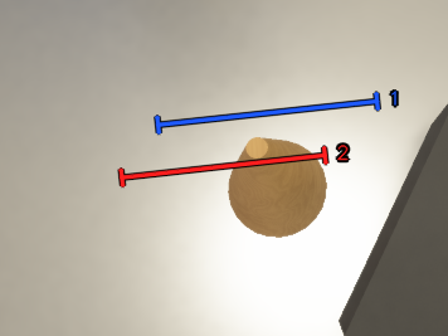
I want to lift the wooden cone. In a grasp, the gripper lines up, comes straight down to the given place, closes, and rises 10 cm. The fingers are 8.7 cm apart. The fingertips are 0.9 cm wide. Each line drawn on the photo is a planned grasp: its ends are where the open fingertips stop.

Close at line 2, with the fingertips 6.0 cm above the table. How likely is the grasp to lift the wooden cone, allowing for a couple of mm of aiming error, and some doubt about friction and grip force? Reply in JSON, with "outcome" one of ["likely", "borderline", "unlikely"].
{"outcome": "likely"}
